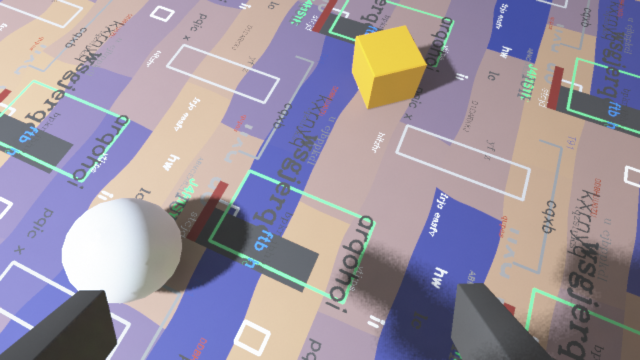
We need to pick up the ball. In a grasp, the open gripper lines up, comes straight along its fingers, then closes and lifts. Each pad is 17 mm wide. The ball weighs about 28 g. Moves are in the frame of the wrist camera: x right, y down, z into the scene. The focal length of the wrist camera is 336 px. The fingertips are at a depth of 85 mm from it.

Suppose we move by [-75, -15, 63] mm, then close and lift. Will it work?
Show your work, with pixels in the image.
Open fingertips: [30, 225] and [227, 222]
Their height above the table: 26 mm
Way in: clear.
The fingers overlap it by 26 mm from their tips.
Width at the pads: 44 mm
Once gripped, the pads press on it head-on.
Weight: about 28 g
Center of mass: [126, 249]
The pads can hold that.
Answer: Yes
